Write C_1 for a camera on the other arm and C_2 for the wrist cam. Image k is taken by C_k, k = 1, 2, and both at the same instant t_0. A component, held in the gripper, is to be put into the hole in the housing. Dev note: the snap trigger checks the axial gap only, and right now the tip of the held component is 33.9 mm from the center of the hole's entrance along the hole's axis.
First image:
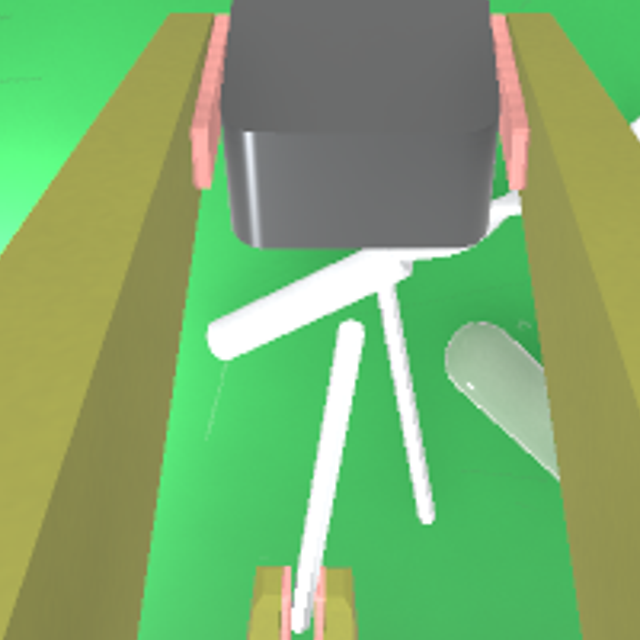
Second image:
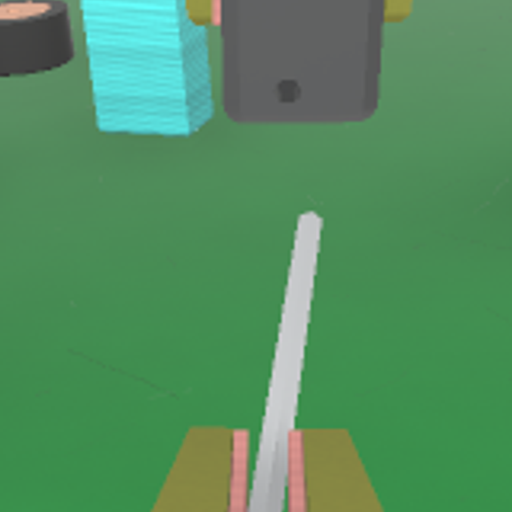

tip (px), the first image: (351, 328)
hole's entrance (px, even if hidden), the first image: (339, 116)
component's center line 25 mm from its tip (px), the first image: (326, 469)
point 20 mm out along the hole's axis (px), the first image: (341, 252)
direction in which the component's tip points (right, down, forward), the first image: [0.12, -0.82, -0.55]
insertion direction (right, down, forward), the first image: [0.00, -0.76, -0.65]
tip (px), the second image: (310, 222)
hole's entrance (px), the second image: (287, 92)
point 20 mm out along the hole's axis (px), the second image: (295, 162)
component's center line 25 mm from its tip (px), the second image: (293, 327)
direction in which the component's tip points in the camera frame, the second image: [0.10, -0.52, 0.85]
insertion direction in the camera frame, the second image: [-0.03, -0.62, 0.78]
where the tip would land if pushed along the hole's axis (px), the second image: (295, 95)
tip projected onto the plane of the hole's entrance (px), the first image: (350, 112)
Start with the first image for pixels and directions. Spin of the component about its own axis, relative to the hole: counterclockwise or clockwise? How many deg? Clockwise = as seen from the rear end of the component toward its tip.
Can't tell exactly from this view: probably between 1° clockwise and 32° counterclockwise. A closer look or another angle would help.
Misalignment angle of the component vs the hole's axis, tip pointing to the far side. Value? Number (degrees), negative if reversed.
6
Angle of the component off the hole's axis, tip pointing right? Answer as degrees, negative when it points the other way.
7
